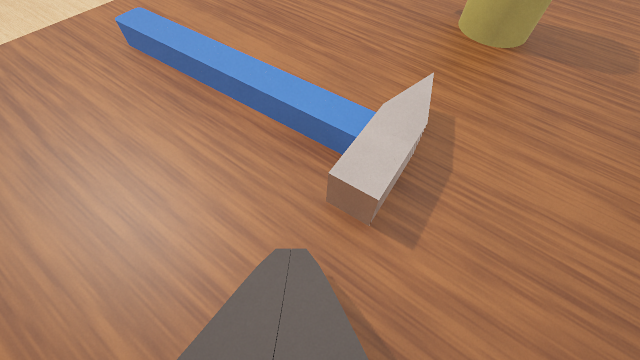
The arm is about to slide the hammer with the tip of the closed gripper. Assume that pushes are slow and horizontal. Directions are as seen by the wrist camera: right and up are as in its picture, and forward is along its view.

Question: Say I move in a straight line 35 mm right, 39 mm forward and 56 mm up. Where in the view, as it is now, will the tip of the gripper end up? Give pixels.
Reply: [352, 151]

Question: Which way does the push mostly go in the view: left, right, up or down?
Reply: up

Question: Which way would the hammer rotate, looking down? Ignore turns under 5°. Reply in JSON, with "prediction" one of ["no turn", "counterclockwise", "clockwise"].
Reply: {"prediction": "no turn"}
